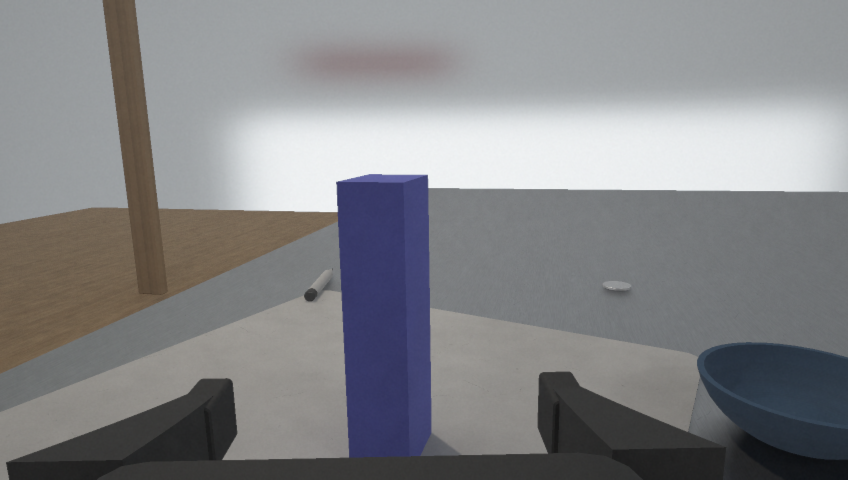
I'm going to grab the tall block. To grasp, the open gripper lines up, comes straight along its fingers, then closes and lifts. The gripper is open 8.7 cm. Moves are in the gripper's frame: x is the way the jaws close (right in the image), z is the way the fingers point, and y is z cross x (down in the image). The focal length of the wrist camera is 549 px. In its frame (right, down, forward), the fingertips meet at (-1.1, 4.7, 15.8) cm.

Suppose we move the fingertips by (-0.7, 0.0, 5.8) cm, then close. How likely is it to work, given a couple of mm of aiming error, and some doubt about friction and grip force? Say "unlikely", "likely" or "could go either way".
could go either way

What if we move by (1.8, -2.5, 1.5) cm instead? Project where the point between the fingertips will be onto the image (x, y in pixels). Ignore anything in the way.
(444, 302)

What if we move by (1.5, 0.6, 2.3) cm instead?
(436, 386)

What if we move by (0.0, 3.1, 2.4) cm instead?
(393, 452)

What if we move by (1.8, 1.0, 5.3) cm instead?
(442, 360)

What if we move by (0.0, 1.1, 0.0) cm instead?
(388, 438)

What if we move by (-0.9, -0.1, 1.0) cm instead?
(359, 386)

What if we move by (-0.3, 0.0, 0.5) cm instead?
(377, 396)
